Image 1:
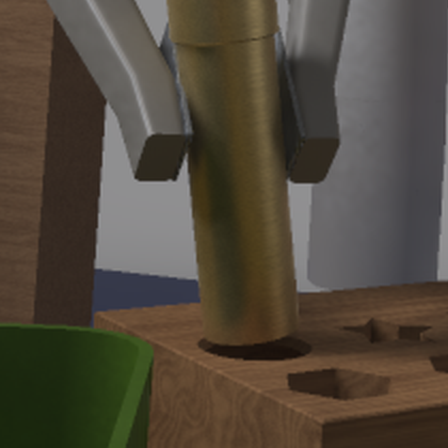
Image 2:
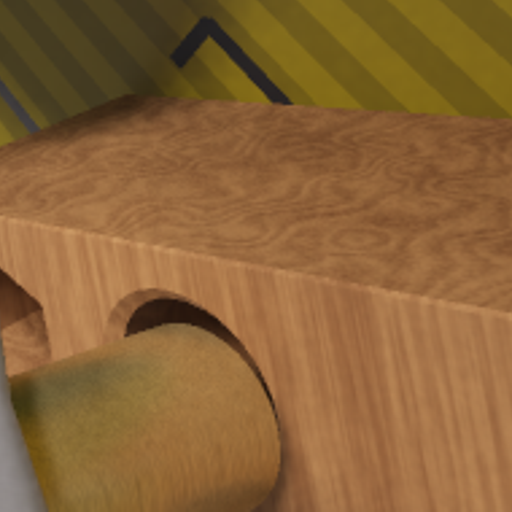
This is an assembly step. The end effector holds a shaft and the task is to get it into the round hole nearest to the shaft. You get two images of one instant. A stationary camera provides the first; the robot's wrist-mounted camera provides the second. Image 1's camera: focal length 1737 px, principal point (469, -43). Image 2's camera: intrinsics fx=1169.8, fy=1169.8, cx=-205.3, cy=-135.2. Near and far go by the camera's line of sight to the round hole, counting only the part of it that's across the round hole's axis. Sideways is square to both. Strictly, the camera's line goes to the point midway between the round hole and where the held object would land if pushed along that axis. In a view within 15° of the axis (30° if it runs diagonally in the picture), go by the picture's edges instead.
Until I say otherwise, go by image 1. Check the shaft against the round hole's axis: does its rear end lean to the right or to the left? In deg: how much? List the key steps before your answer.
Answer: Tip at (251, 328)
50 mm back along its center line: (231, 107)
If it were straight, that would be at (267, 104)
The difference has a component of 35.5 px to the left
At about 4.57 px/mm, that's 35.5 / 4.57 = 7.8 mm
Its rear end leans asin(7.8 / 50) = 9° that way, so its tip points to the right
Answer: Left, 9 degrees
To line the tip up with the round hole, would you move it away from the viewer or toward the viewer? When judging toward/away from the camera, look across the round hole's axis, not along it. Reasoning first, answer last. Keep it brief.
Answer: Image 1: tip at (251, 328), round hole at (255, 346)
Image 2: tip at (197, 417), round hole at (185, 390)
Let g be the gap along the axis, d the offset away from image 1's camera, and s the offset to the right in image 1
s ≈ -1.0 mm
In image 1 it looks 3.7 mm out along the axis: 0.97 g + 0.24 d = 3.7
In image 2 it looks 3.0 mm across the axis (down is positive): 0.94 d + 0.35 s = 3.0
Solving: g = 2.9 mm, d = 3.6 mm
Answer: Toward
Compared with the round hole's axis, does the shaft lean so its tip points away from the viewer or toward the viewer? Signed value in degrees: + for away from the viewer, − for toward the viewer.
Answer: 4
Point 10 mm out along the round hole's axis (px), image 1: (258, 300)
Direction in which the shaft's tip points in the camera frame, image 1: [0.07, 0.99, 0.11]
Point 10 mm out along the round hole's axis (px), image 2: (134, 425)
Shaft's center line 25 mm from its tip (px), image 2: (56, 477)
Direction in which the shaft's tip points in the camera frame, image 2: [0.81, 0.02, 0.59]
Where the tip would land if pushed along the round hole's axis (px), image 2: (212, 406)
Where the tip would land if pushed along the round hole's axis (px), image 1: (250, 341)
